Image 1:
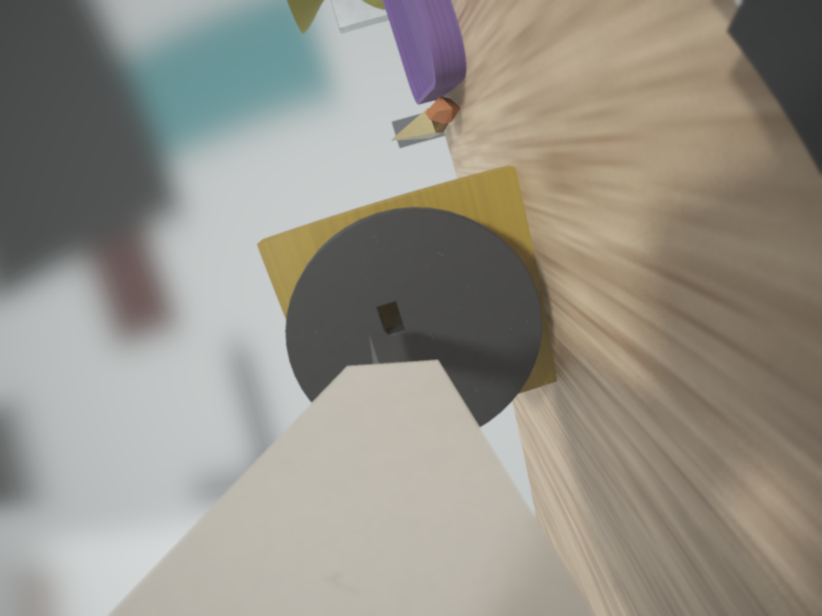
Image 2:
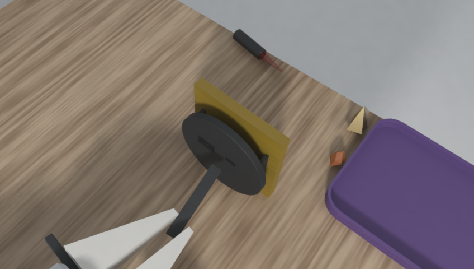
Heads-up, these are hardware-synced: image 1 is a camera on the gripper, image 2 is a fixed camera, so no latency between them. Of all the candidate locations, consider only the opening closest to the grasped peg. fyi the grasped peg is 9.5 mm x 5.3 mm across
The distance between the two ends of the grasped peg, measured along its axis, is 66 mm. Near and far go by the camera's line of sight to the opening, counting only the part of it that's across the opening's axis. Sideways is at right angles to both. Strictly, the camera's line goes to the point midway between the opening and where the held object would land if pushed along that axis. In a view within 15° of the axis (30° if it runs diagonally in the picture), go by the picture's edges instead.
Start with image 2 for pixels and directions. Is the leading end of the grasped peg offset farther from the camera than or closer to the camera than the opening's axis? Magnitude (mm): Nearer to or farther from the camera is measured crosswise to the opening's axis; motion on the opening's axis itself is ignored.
Closer, 3.9 mm

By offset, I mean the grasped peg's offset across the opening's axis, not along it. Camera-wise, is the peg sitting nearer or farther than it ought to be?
nearer

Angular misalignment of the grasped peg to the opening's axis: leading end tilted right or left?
Left

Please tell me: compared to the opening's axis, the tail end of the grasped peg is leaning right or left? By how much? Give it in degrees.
Right, 9.9°

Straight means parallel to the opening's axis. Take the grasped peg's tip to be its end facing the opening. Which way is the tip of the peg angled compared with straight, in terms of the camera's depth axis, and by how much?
Toward the camera, 5.3°

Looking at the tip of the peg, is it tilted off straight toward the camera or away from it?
Toward

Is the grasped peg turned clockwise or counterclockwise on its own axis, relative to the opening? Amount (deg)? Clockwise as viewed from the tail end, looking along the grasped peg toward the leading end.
Clockwise, 10.7°

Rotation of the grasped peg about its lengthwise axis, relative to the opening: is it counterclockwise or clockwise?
Clockwise

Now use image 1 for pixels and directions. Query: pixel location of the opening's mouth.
(391, 319)

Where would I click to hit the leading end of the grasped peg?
(379, 348)

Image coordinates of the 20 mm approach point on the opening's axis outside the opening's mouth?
(393, 344)

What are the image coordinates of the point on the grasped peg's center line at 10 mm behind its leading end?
(383, 357)

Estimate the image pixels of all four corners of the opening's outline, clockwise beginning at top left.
(376, 307), (396, 301), (405, 330), (386, 335)

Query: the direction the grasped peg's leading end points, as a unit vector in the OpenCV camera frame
[-0.16, -0.18, 0.97]

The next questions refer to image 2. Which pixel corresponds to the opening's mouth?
(229, 161)

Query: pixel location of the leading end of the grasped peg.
(216, 167)

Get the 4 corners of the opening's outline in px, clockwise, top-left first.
(224, 156), (234, 163), (234, 167), (224, 160)

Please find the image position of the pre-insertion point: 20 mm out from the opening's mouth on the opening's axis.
(214, 178)

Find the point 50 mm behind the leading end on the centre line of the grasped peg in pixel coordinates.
(182, 219)

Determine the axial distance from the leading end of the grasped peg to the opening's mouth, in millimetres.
13.6 mm

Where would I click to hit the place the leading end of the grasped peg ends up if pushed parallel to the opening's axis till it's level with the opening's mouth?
(227, 156)

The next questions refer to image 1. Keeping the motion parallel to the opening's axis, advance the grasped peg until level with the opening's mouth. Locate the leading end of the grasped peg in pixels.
(379, 331)
